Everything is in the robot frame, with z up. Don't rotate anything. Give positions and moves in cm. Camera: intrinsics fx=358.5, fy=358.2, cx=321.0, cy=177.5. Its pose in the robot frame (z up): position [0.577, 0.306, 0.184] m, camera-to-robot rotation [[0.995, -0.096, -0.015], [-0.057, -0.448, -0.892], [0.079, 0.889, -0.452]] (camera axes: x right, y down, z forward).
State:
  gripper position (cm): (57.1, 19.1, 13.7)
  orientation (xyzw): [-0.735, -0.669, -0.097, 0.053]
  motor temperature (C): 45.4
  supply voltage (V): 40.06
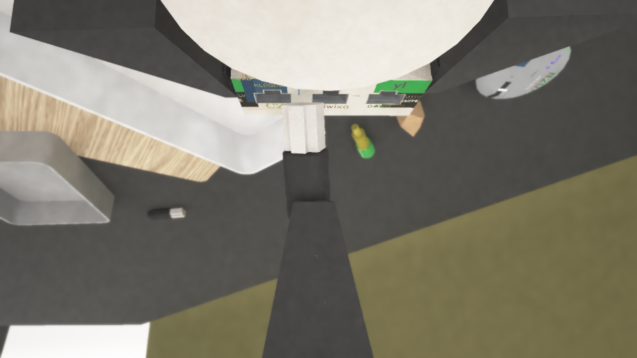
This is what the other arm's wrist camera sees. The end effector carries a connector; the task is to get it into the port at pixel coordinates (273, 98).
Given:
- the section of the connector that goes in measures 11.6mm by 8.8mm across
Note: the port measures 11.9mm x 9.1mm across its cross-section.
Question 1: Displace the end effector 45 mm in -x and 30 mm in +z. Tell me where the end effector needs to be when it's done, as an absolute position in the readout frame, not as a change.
(52.6, 19.1, 16.7)

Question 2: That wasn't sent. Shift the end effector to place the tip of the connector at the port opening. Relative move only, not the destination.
(-1.0, -0.6, -0.8)
